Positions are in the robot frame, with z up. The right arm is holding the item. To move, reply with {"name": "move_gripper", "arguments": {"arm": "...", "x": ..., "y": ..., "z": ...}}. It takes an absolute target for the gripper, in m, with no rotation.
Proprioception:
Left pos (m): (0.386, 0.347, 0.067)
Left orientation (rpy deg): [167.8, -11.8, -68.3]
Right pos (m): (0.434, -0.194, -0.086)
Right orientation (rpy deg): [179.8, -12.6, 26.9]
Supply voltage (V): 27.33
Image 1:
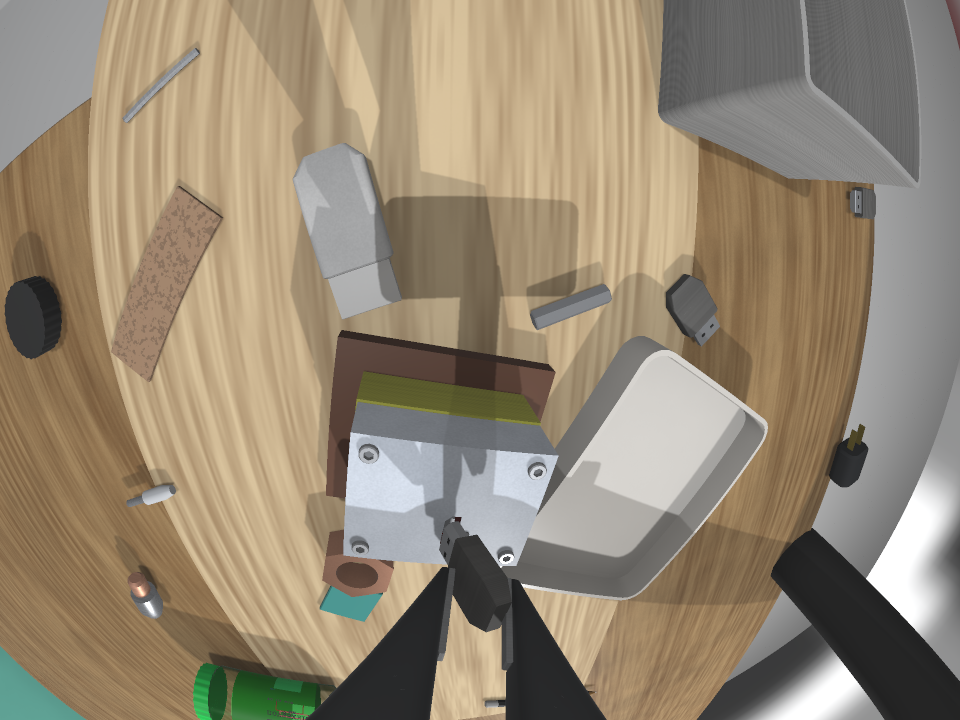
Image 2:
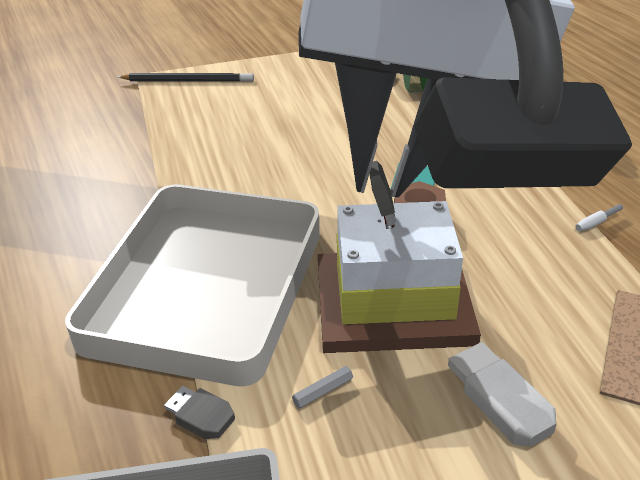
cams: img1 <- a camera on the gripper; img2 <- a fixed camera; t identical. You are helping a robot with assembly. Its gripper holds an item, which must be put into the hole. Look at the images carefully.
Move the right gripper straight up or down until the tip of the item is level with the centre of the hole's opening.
{"name": "move_gripper", "arguments": {"arm": "right", "x": 0.434, "y": -0.194, "z": -0.088}}
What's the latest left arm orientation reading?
[167.8, -11.8, -68.3]
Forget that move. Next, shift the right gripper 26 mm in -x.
{"name": "move_gripper", "arguments": {"arm": "right", "x": 0.408, "y": -0.194, "z": -0.086}}
